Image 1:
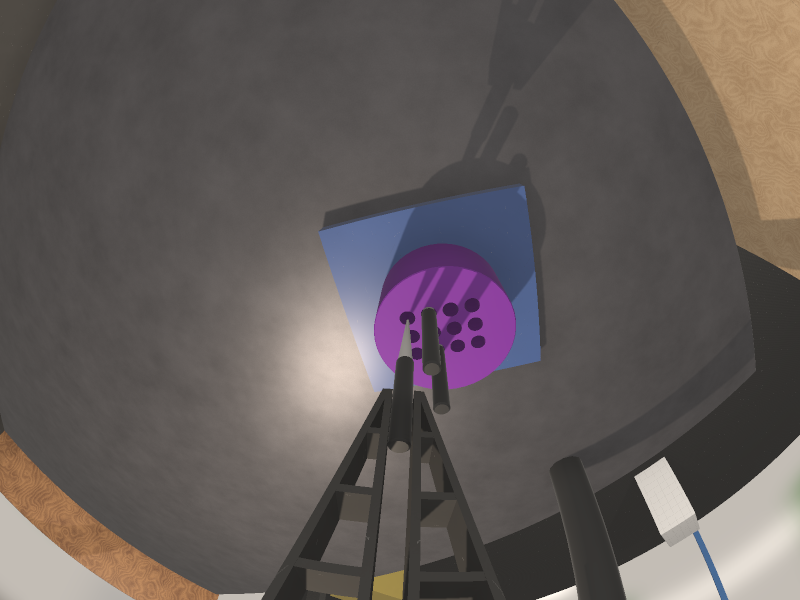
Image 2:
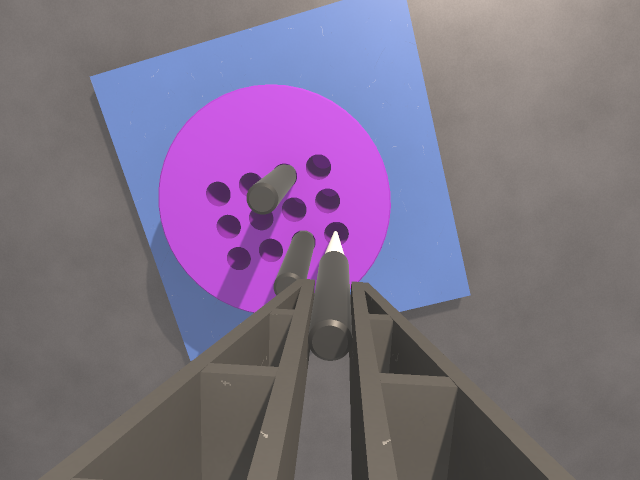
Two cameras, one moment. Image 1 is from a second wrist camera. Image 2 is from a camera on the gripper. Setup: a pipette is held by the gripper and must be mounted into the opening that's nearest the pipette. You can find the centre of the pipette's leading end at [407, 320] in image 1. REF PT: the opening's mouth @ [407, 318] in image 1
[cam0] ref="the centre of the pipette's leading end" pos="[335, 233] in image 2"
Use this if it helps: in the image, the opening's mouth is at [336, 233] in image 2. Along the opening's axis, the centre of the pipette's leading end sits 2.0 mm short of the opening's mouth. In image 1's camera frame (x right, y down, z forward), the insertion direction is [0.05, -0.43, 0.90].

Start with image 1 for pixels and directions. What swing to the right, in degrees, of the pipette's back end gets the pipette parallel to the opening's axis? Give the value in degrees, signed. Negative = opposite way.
+0.3
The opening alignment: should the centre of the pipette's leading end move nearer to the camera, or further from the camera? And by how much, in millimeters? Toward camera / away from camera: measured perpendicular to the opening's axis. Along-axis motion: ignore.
nearer, 0.8 mm
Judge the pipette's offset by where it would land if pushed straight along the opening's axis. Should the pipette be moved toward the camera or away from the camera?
toward the camera
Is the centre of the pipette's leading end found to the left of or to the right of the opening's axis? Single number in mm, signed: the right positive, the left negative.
+0.4
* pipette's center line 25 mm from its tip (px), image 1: [406, 340]
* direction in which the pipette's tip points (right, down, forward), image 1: [0.05, -0.43, 0.90]
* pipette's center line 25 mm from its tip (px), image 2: [334, 247]
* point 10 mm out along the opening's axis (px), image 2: [336, 239]
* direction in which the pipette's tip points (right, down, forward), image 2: [0.04, -0.23, 0.97]
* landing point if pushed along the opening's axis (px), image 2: [335, 232]
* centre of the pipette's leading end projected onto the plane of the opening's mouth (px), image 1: [407, 319]
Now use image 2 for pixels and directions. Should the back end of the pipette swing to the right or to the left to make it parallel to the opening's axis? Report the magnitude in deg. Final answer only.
left, 0.3 degrees
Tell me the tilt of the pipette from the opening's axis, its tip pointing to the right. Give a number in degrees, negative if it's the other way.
-0.3
